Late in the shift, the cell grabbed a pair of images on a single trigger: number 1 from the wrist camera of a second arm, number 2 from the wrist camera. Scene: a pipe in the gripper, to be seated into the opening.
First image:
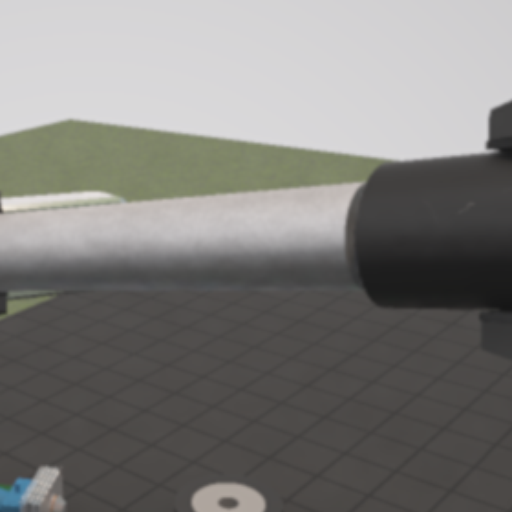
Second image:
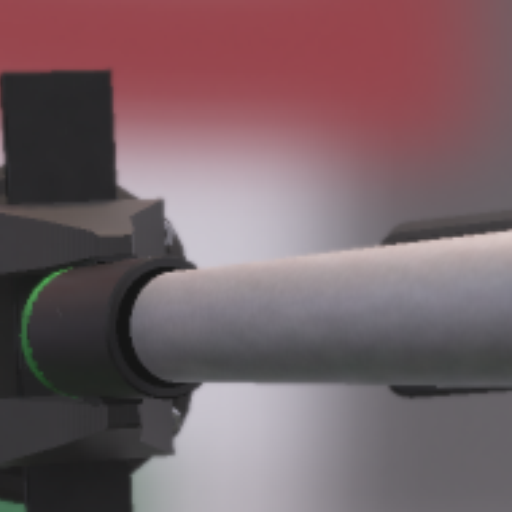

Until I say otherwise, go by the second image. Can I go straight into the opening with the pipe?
Yes. It's lined up and straight, so guide it straight in.
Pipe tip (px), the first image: (369, 236)
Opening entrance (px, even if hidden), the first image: (385, 236)
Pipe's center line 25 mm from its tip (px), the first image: (215, 243)
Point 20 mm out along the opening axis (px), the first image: (256, 241)
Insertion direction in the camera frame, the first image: [0.74, 0.09, -0.67]
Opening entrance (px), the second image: (168, 327)
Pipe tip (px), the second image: (177, 327)
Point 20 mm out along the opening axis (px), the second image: (256, 322)
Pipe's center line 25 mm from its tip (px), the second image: (293, 321)
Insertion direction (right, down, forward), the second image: [-0.48, -0.11, 0.87]
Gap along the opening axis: 2 mm
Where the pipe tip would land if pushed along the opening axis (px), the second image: (168, 327)
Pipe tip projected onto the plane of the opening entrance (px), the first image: (385, 236)

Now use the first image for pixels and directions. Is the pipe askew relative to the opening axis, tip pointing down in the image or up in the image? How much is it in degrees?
0°
